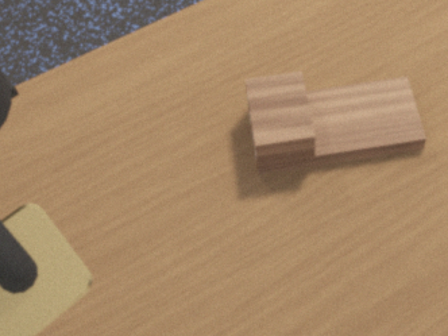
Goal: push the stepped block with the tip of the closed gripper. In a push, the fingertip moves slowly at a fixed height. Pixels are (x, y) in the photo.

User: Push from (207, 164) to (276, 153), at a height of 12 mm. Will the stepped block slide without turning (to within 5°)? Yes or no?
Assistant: No
